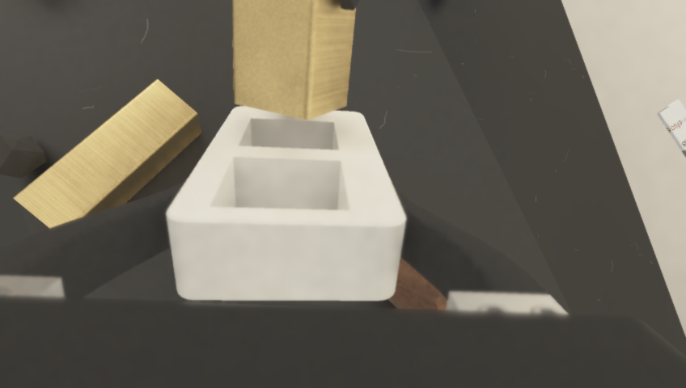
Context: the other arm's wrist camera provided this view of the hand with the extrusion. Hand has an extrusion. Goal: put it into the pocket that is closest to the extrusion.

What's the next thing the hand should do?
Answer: Roll the extrusion 29.8° counterclockwise, as seen from its rear end. Shift the extrusion 6.3 mm to the near side. Then push it straight in.
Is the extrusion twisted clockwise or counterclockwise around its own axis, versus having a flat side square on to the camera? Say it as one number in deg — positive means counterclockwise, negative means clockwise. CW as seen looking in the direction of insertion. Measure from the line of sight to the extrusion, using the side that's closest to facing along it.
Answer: -31.4
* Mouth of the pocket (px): [291, 132]
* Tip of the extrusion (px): [292, 104]
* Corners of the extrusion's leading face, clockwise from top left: [231, 103], [280, 91], [348, 105], [308, 120]
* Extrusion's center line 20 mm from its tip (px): [295, 44]
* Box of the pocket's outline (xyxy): [238, 118, 339, 150]
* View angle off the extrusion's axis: 77.3°
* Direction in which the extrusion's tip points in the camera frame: [-0.10, 0.90, 0.42]
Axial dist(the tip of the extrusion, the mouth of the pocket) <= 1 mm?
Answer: No
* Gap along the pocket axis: 8.5 mm
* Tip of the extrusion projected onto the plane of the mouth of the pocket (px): [292, 127]
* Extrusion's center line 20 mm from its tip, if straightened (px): [293, 44]
